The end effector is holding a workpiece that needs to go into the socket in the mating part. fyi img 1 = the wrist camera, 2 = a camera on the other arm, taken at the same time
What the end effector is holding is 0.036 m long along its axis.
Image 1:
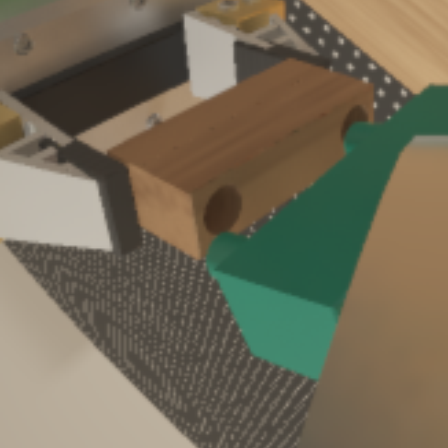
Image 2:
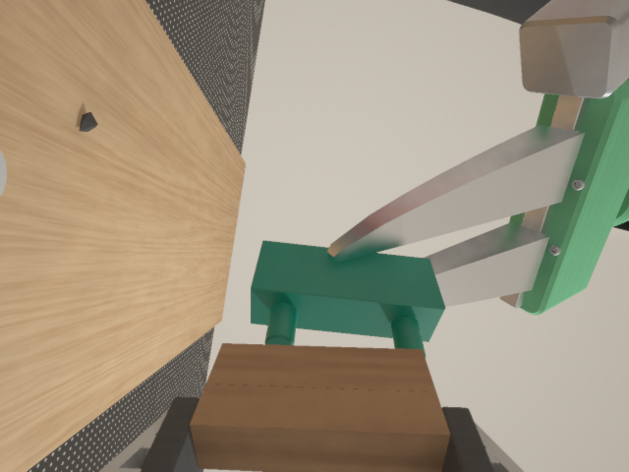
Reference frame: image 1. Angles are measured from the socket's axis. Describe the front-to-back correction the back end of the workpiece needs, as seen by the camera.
Leaning away from the camera
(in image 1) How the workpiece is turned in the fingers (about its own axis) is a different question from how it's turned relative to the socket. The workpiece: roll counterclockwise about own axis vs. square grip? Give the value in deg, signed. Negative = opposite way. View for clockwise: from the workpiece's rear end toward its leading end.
6.4
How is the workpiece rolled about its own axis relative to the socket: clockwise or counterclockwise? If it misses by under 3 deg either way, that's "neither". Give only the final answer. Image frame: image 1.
Counterclockwise
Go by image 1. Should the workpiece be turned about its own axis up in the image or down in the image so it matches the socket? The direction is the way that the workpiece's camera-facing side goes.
Up
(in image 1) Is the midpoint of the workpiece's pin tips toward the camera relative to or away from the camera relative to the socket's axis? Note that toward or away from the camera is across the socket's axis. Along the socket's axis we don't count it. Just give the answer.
Toward
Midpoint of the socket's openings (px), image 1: (294,164)
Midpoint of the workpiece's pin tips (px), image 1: (294,194)
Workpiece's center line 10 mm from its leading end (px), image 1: (335,202)
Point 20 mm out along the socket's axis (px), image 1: (379,200)
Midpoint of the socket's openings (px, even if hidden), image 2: (321,365)
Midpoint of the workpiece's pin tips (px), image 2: (345,352)
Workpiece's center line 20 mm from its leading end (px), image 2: (344,299)
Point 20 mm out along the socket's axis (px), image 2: (322,318)
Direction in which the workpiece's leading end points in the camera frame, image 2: [-0.04, 0.60, -0.80]
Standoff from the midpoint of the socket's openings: 6.0 mm
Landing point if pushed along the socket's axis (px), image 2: (346,368)
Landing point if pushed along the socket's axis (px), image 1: (270,183)
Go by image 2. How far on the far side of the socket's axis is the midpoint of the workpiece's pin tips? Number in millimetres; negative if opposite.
0.9
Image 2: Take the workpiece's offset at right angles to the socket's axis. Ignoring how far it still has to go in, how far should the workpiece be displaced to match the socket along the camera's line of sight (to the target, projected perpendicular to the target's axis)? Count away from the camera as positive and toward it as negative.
-0.9 mm
